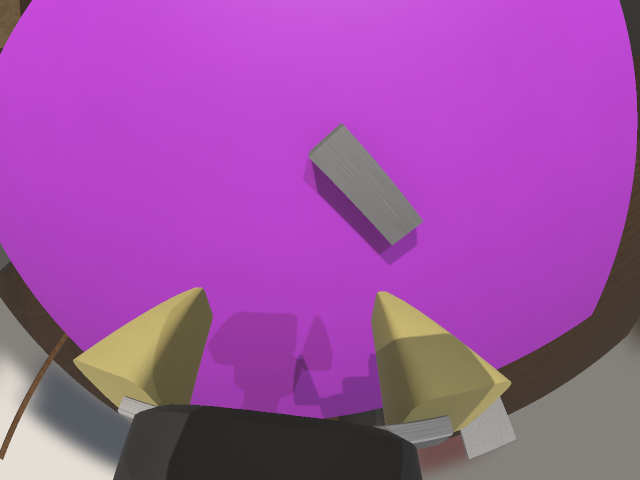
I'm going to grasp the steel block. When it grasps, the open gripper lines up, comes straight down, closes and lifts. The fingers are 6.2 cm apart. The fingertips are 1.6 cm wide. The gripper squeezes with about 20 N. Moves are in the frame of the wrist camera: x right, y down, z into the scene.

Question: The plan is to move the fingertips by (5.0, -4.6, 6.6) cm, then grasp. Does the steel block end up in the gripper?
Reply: No.

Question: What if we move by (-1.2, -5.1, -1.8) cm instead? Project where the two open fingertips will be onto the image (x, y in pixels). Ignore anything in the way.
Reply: (158, 160) and (344, 152)

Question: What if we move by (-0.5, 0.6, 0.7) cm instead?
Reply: (205, 312) and (357, 317)

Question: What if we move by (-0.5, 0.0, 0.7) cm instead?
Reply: (205, 298) and (358, 302)

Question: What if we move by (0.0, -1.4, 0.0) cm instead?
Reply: (207, 266) and (374, 269)

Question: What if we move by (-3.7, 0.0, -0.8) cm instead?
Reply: (125, 298) and (269, 312)

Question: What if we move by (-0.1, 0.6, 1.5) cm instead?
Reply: (220, 307) and (362, 311)

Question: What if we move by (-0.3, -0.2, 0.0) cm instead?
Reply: (200, 296) and (365, 300)

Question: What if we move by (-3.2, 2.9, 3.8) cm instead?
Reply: (189, 332) and (297, 340)
